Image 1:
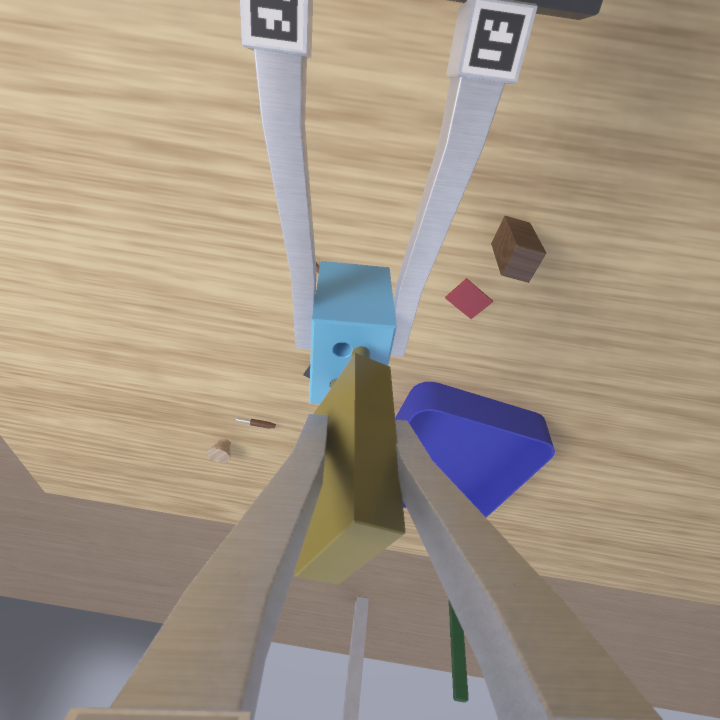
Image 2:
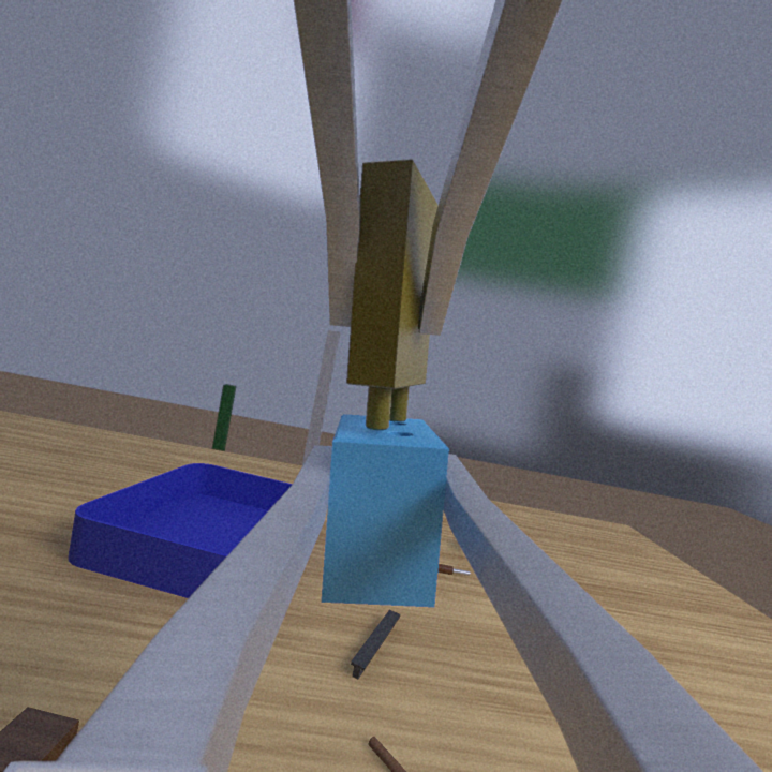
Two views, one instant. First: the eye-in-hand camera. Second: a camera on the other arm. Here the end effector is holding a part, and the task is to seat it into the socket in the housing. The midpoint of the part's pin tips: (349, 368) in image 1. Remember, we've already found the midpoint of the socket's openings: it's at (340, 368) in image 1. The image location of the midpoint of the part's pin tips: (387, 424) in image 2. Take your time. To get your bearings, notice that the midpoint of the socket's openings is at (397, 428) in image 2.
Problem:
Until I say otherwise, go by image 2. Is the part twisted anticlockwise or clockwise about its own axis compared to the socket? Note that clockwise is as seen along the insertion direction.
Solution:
Clockwise
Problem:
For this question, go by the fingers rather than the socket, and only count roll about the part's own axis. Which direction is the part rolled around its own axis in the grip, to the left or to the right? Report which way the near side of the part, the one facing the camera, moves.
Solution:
Left
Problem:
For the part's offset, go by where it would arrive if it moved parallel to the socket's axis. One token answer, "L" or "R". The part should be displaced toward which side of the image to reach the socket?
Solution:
R
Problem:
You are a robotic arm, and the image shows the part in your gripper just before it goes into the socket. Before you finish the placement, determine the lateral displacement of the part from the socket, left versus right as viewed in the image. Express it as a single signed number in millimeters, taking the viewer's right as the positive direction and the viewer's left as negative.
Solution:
-3.5 mm
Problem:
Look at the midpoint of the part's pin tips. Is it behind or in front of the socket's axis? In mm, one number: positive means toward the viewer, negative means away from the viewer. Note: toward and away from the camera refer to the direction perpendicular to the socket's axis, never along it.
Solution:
1.7
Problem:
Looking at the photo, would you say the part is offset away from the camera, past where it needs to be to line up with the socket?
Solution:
No
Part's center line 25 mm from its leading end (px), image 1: (348, 416)
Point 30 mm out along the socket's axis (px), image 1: (337, 426)
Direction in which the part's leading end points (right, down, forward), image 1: [0.00, -0.66, 0.75]
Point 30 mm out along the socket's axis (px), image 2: (405, 335)
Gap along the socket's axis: 1.2 mm
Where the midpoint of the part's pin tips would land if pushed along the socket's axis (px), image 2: (386, 428)
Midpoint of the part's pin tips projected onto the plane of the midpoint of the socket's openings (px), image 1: (349, 366)
